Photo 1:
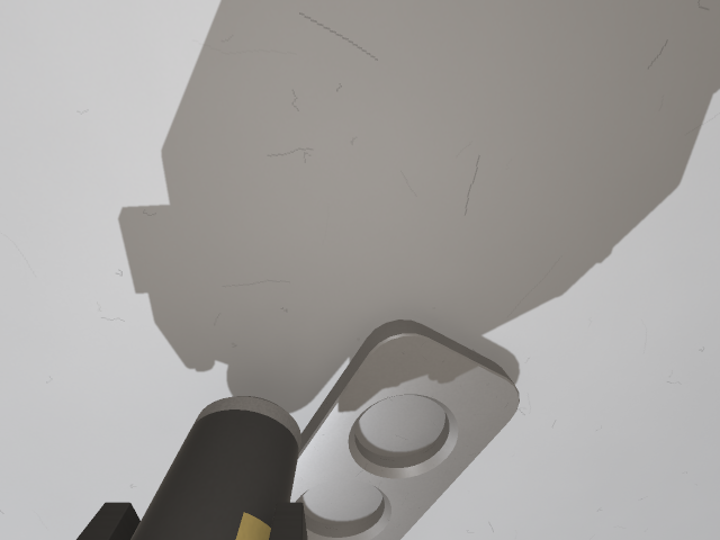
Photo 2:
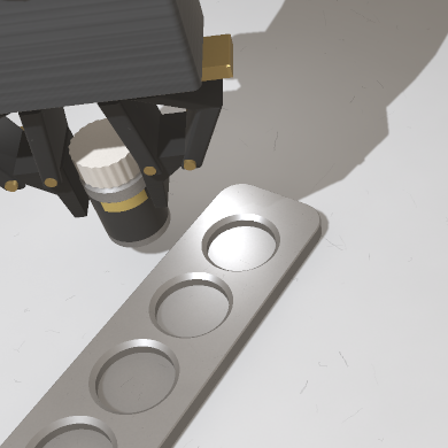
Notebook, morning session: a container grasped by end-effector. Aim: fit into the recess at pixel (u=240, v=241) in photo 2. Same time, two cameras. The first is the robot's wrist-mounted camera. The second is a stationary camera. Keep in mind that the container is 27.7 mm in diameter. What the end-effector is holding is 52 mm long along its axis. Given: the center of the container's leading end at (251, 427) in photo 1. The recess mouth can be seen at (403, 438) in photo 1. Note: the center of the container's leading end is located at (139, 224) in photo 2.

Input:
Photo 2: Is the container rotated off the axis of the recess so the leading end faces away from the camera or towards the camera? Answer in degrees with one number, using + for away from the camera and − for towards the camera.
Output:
+4.5
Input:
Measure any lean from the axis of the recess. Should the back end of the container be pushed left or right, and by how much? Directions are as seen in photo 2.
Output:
Right, 5.2°
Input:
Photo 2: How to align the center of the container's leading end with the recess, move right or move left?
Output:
right
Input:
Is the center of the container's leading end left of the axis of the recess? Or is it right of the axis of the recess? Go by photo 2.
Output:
left
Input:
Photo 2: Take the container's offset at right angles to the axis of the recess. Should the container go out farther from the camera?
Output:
No
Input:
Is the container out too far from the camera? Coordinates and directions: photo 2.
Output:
Yes
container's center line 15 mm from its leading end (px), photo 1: (231, 485)
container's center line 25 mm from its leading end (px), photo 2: (122, 187)
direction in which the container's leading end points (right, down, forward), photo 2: [0.07, 0.62, 0.78]
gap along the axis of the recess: 0.33 cm
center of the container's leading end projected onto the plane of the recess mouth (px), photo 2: (141, 229)
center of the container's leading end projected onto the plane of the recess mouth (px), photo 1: (254, 418)
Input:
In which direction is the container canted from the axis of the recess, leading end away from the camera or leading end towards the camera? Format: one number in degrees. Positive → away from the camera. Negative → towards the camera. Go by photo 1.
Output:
-5.6
